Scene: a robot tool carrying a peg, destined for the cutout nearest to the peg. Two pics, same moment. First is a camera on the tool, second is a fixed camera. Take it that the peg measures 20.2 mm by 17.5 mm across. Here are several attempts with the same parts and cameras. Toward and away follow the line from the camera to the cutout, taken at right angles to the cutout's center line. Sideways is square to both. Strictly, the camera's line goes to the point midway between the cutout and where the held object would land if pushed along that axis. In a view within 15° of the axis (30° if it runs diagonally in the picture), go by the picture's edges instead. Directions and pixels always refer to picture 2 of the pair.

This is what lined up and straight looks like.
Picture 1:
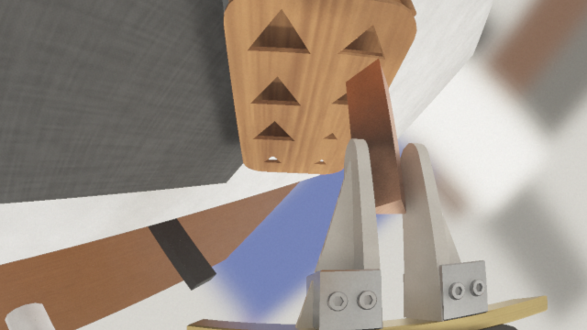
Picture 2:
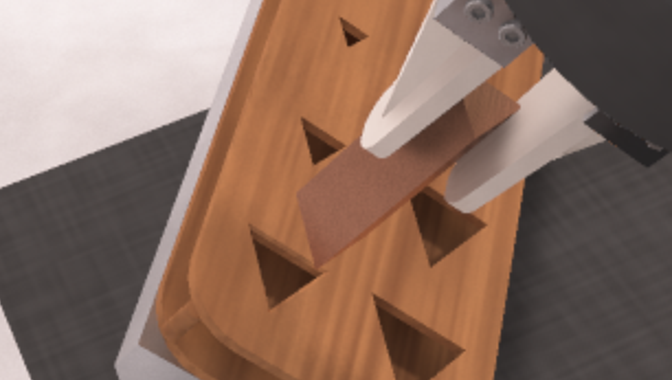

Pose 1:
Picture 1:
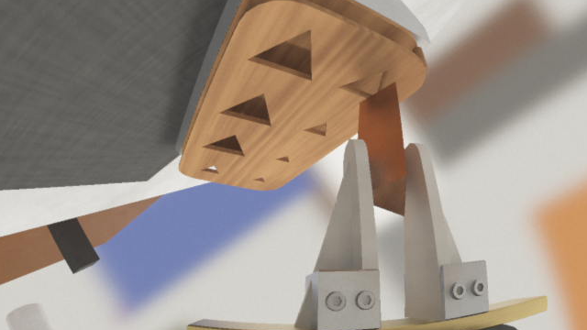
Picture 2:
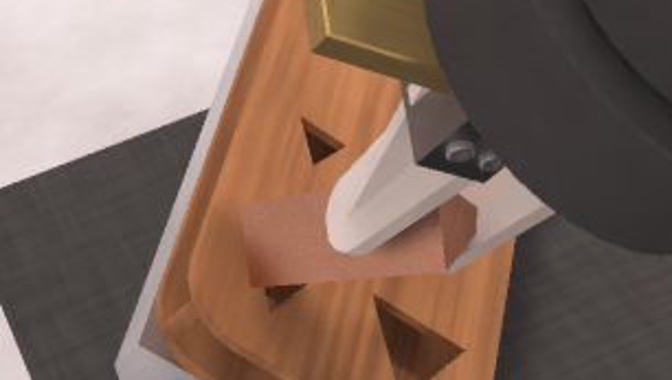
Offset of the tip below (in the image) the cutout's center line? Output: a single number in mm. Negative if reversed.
-8
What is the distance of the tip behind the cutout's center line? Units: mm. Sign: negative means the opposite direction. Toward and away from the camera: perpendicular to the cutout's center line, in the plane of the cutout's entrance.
-4
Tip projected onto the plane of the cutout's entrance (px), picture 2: (252, 251)

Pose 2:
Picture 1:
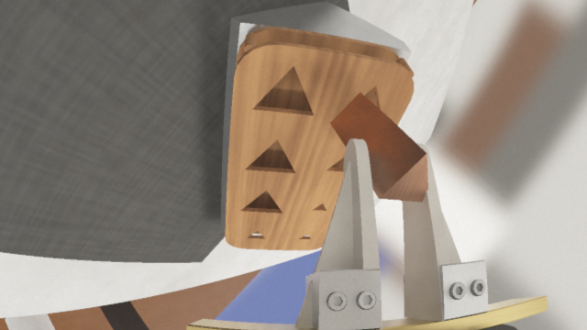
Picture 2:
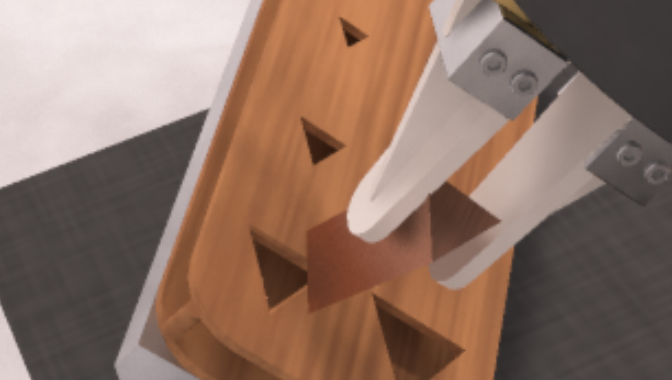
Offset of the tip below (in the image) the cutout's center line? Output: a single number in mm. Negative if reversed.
8
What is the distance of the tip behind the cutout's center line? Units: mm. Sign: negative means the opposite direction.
4
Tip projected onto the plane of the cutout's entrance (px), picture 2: (312, 287)

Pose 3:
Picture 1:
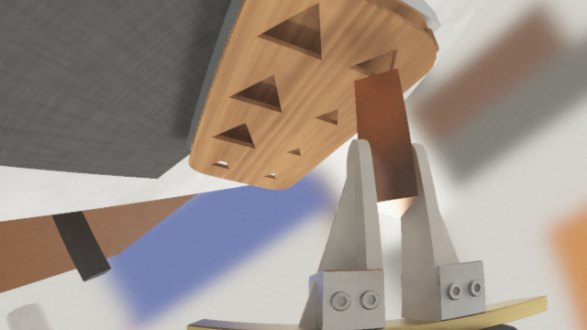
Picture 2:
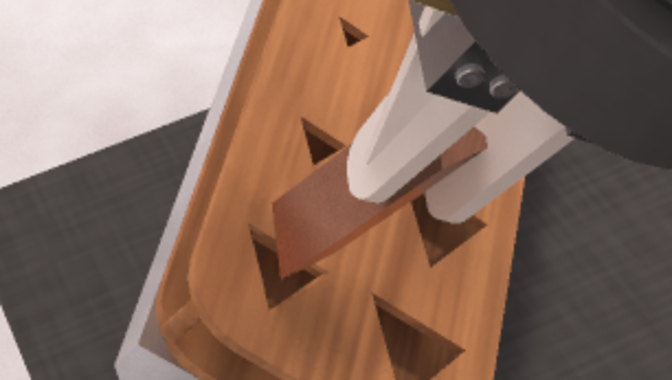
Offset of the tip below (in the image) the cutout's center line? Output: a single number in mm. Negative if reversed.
-2
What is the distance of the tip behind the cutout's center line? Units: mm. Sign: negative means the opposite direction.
2
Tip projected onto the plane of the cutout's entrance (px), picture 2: (280, 258)

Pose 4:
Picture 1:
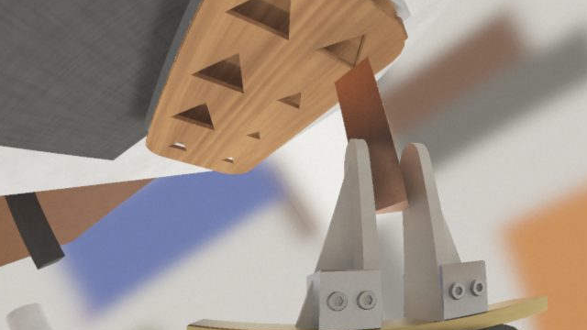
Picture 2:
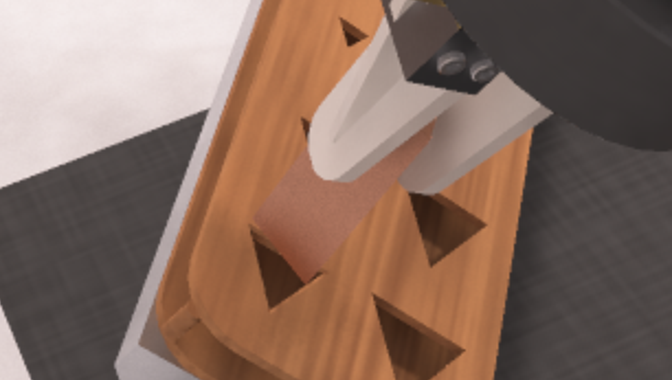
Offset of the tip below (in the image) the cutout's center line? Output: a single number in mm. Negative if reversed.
-3
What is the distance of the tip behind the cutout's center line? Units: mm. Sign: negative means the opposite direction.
-4
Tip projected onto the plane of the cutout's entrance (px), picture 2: (266, 267)
